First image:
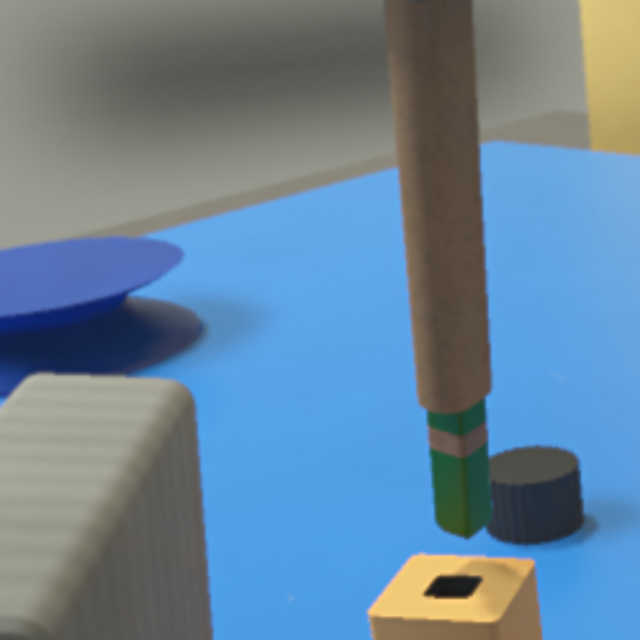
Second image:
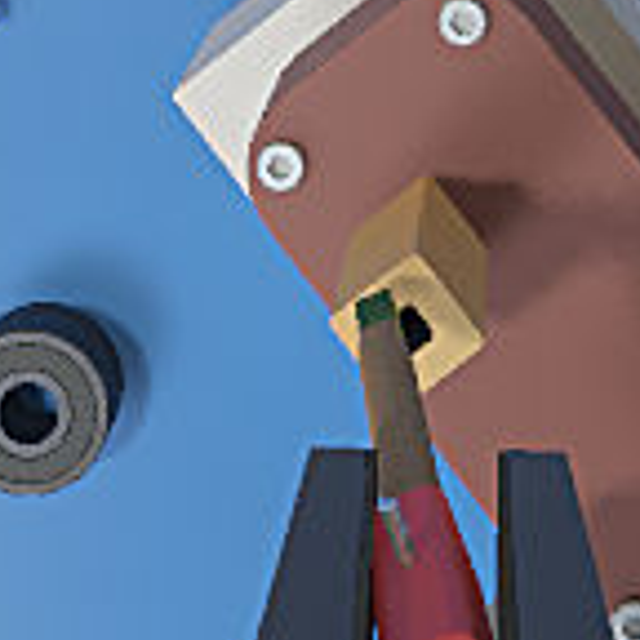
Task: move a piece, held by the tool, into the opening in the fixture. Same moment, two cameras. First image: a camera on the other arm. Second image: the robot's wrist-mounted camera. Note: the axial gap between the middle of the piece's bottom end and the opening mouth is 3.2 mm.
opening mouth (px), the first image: (453, 586)
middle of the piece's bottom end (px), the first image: (464, 527)
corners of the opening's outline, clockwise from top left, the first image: (437, 574), (484, 576), (469, 599), (420, 597)
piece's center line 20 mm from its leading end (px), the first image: (448, 292)
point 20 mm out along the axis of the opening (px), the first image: (419, 341)
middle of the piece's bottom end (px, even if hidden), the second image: (376, 309)
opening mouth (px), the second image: (406, 331)
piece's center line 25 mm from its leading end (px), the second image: (398, 425)
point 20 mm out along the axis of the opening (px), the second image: (393, 419)
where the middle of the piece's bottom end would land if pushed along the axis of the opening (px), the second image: (379, 296)
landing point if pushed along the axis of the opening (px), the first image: (469, 563)
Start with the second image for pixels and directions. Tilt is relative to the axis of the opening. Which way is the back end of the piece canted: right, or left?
It's canted right.
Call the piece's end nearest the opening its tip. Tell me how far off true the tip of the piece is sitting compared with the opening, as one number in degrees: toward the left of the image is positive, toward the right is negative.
8.0°
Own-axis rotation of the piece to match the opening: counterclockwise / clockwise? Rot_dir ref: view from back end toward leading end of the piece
counterclockwise
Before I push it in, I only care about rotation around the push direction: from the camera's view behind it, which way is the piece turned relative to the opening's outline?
Clockwise
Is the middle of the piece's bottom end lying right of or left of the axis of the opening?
left
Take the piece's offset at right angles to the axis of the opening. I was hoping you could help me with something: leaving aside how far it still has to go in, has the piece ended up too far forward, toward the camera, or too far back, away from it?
forward
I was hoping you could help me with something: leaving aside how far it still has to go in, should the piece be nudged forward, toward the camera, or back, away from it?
back
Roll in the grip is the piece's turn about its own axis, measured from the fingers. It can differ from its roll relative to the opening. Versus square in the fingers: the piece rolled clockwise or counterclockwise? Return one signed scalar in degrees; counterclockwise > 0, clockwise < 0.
21.6
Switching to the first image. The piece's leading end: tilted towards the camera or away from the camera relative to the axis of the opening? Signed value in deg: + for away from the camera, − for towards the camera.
7.5
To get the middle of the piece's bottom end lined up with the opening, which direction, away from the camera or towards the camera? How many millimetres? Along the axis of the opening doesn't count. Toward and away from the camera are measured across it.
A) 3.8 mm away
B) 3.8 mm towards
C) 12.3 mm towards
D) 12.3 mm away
B
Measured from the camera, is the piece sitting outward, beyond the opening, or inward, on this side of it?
Outward
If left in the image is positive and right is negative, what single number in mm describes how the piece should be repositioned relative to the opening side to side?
+1.5 mm
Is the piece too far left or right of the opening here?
right
